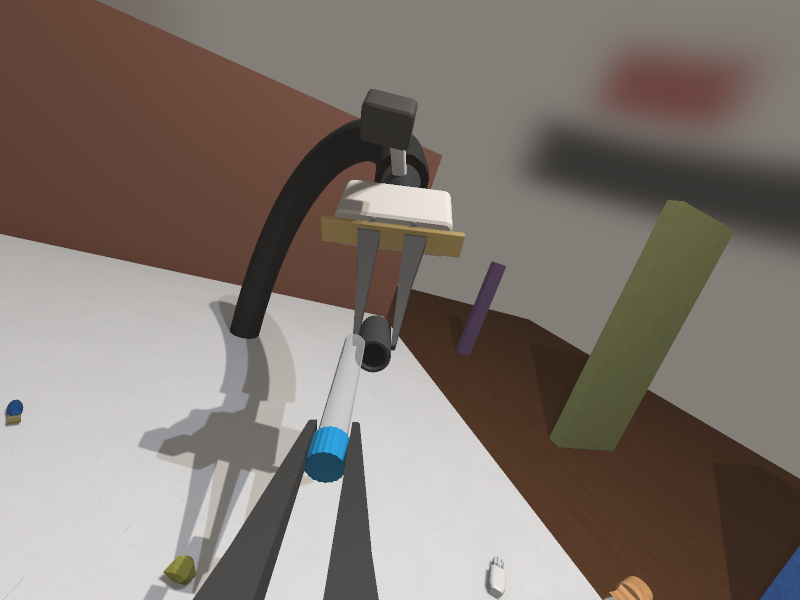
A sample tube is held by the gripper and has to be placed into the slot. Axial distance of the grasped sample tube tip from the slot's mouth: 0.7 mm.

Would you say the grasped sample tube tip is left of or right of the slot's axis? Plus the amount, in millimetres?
11.3 mm left

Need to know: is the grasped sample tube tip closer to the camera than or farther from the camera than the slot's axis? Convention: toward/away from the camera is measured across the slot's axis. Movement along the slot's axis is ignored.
Closer

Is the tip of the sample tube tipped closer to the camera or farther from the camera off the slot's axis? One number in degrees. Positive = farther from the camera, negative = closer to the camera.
-6

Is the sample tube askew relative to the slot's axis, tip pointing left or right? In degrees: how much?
0°
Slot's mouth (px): (372, 356)
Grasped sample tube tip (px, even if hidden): (354, 342)
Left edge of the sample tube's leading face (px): (345, 340)
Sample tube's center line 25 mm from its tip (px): (348, 367)
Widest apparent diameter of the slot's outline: 25 px
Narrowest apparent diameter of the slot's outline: 23 px
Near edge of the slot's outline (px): (374, 345)
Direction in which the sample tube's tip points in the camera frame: [0.01, -0.40, 0.92]
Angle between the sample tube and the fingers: 11°
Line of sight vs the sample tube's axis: 31°
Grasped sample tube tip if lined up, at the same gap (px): (372, 357)
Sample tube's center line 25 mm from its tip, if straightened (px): (349, 363)
